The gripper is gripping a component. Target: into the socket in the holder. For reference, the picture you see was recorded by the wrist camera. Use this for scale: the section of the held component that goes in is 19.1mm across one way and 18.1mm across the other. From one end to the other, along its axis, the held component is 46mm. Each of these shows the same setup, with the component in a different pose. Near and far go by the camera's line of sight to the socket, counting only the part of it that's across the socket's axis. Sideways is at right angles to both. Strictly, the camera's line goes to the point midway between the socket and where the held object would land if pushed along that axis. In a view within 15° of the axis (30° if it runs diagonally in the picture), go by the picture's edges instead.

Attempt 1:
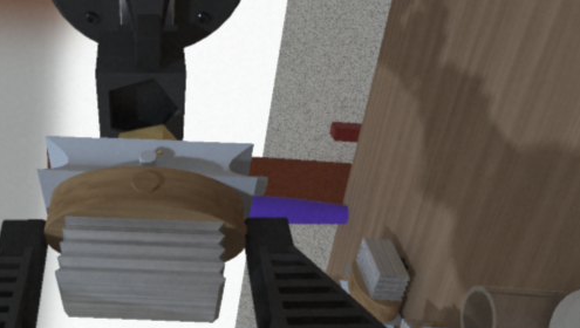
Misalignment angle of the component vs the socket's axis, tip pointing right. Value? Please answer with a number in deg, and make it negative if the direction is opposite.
4
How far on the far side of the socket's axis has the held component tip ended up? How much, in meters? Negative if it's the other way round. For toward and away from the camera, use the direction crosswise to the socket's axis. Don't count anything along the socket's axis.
-0.0001
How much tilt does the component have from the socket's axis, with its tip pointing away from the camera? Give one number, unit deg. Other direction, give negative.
-6
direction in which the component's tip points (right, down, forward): [0.04, -0.79, 0.61]

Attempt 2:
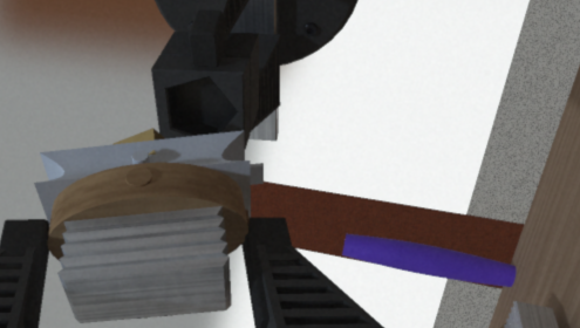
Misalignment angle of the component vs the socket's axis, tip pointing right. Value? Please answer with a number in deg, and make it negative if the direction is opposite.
-18
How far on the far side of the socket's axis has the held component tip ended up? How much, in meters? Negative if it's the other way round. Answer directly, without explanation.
0.0101
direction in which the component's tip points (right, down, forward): [-0.03, -0.72, 0.69]

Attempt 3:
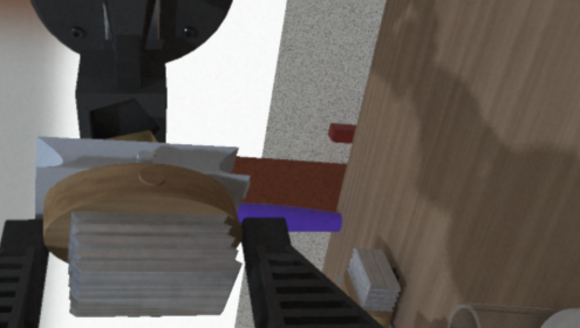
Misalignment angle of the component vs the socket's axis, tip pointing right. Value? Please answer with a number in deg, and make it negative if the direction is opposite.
-7
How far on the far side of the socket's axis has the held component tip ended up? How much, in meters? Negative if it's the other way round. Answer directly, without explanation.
-0.0008
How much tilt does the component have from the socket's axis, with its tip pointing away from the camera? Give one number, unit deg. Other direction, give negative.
1
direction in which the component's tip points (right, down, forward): [-0.14, -0.71, 0.69]

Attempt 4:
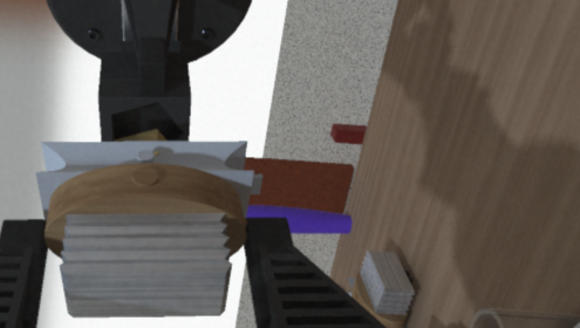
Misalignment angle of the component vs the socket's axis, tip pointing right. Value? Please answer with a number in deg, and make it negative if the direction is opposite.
0
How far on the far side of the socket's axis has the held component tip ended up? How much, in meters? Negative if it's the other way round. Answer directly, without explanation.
0.0000
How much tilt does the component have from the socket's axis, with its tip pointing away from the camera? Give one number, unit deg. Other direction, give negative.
0
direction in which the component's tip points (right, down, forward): [-0.03, -0.72, 0.69]

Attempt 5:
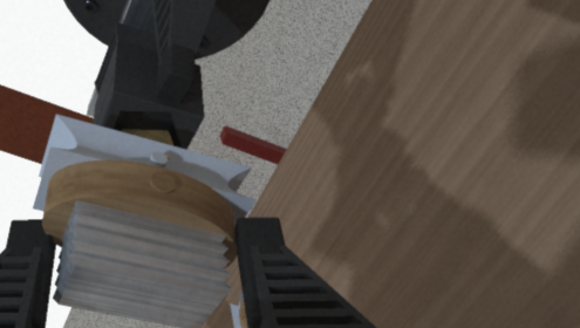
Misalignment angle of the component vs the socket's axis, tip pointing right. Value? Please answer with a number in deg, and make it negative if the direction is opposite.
0
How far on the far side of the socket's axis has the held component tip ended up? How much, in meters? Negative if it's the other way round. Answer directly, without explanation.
-0.0001
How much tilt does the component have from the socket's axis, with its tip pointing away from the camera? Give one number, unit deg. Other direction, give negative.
0
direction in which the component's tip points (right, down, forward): [0.00, -0.77, 0.64]

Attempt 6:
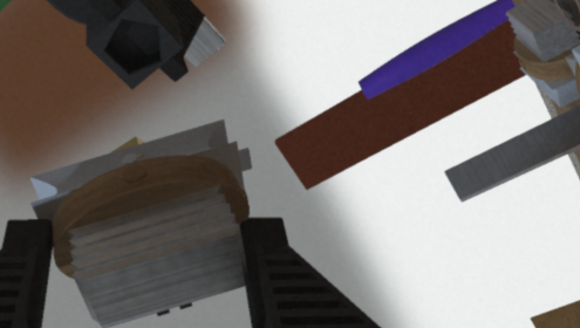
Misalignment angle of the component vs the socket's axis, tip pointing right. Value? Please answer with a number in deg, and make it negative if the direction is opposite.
-6
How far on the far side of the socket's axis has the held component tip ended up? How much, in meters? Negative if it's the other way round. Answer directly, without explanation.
0.0020
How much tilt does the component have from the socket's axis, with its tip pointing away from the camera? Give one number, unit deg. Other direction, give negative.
5
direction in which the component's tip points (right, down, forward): [-0.19, -0.60, 0.78]

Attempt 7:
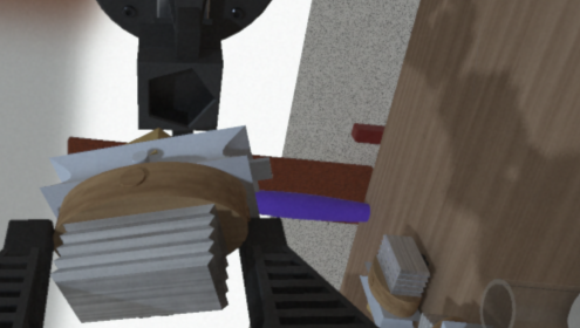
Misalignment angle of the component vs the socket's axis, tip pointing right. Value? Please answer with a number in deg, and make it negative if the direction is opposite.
4
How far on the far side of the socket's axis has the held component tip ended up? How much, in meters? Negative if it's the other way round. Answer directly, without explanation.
-0.0003
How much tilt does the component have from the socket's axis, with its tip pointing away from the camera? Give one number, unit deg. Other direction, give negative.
0
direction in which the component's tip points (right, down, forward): [0.08, -0.73, 0.68]

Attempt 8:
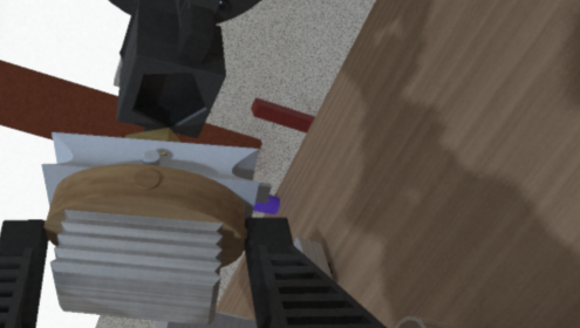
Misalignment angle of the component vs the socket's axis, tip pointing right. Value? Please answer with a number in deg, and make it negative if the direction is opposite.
6
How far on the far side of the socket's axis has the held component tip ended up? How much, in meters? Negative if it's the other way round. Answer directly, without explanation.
0.0037
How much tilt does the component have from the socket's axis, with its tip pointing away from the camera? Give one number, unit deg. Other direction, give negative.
3
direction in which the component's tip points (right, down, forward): [0.10, -0.76, 0.65]
